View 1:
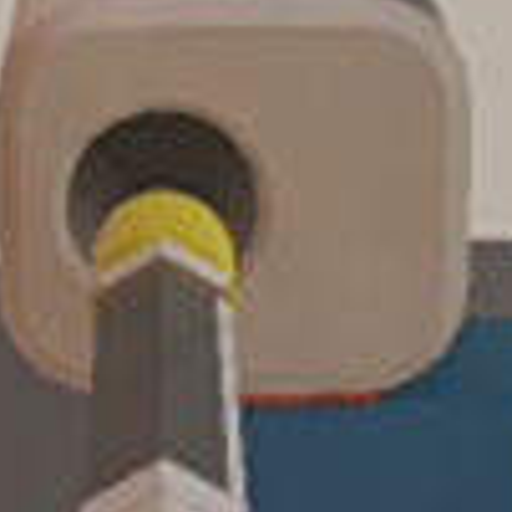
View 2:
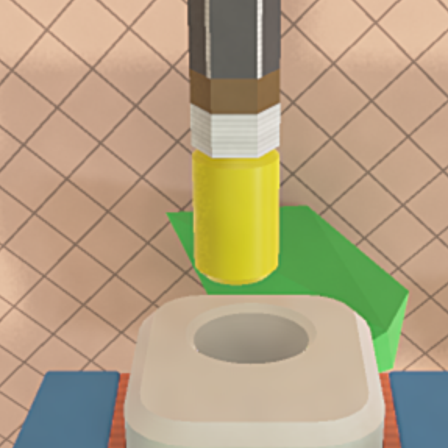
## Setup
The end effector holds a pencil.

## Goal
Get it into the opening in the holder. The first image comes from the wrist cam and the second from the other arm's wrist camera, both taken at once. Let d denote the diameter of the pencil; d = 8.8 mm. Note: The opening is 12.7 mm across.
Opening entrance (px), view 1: x=162, y=209
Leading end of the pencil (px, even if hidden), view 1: x=162, y=258
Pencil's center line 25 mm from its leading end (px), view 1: x=163, y=357
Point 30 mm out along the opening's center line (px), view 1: x=162, y=321
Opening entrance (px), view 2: x=251, y=331
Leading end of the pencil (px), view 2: x=236, y=271
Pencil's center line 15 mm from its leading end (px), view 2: x=235, y=132
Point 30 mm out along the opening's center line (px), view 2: x=250, y=54
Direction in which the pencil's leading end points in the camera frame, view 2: [0.00, 0.86, 0.51]
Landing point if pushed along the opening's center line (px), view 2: x=237, y=331
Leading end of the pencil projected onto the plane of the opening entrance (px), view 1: x=162, y=232
